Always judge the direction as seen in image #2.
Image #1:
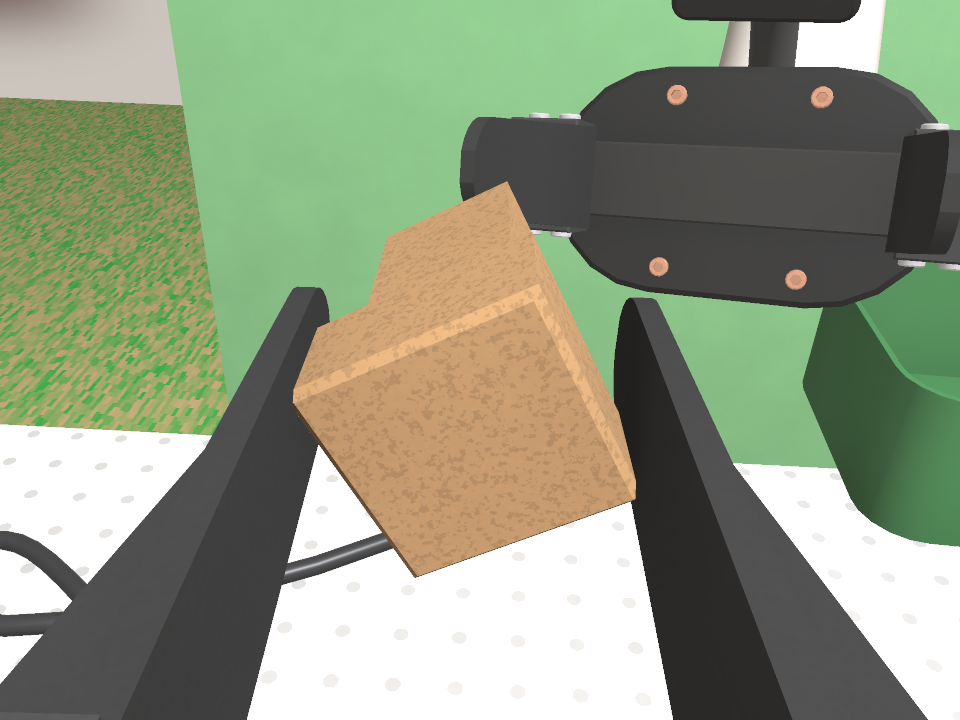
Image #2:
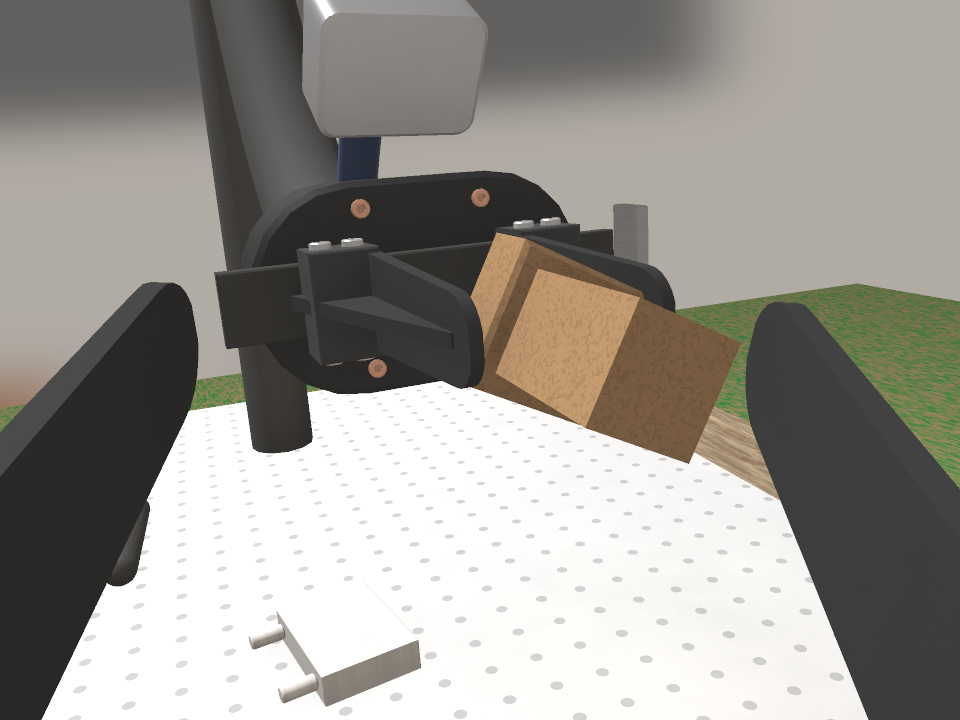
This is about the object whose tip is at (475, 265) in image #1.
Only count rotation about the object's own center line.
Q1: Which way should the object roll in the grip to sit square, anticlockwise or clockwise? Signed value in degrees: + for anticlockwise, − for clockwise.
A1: 28
